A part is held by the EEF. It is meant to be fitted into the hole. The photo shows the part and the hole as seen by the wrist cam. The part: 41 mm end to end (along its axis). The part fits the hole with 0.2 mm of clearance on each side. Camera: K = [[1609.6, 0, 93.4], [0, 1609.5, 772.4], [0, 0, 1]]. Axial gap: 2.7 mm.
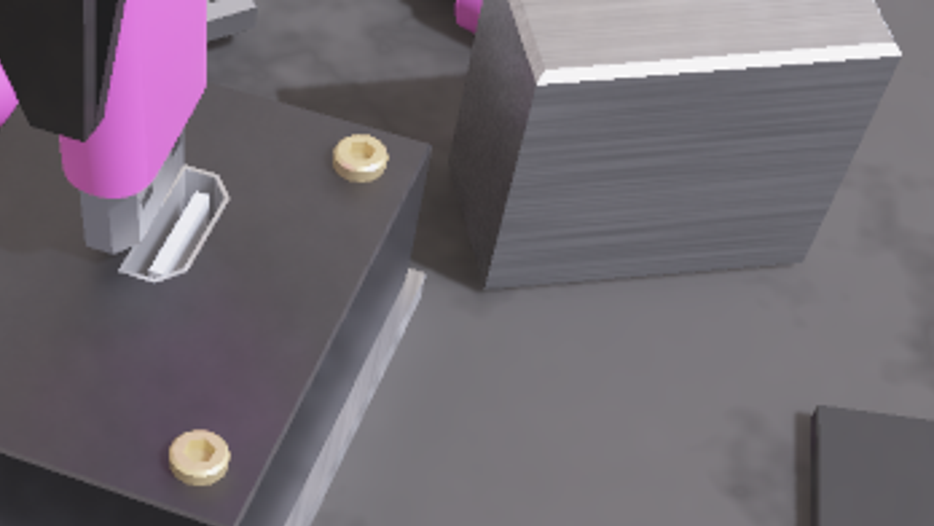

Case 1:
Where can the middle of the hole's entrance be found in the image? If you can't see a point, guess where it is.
(179, 225)

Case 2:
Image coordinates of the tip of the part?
(140, 197)

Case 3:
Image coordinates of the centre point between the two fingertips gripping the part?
(129, 40)

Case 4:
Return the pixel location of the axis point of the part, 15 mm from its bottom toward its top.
(132, 70)

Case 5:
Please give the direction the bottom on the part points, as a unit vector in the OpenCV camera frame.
[0.07, 0.37, 0.93]

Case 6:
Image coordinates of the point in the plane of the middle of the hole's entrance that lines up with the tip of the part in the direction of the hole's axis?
(140, 220)

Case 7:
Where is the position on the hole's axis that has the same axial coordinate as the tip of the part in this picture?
(180, 203)

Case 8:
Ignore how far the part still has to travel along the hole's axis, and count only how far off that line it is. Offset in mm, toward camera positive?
-0.7 mm

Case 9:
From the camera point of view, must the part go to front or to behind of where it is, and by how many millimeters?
To front, 0.7 mm

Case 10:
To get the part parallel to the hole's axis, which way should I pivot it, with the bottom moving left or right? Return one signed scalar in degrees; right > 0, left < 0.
-3

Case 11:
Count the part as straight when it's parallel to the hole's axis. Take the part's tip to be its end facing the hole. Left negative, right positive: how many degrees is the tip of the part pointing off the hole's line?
3°

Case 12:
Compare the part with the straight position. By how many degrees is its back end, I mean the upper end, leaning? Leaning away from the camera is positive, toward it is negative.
-7°
